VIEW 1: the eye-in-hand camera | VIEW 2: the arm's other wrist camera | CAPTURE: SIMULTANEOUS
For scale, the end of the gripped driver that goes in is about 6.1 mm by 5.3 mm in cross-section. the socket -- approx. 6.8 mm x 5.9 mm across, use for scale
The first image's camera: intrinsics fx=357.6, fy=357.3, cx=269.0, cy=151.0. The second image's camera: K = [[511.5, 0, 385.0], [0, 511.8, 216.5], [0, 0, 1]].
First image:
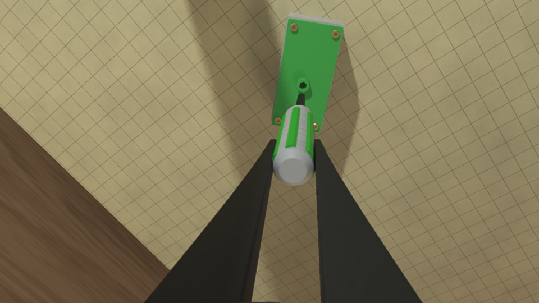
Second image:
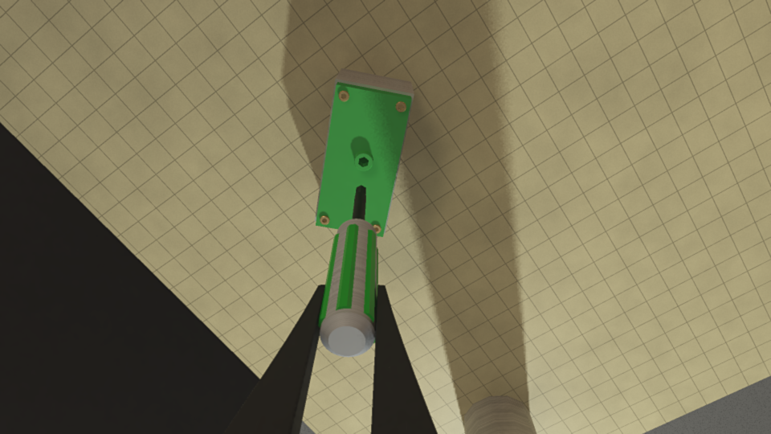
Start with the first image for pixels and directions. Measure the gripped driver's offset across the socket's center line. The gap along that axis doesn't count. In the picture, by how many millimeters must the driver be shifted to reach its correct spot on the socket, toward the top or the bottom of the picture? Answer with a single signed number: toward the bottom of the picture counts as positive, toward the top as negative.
+2.2 mm
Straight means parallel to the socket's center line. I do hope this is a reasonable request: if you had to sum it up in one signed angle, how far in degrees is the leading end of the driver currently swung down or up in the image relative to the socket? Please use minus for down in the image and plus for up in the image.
-2°
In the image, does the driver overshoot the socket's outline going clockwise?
No.
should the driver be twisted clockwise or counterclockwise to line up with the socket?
clockwise
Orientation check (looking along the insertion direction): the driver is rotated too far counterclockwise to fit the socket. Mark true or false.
True
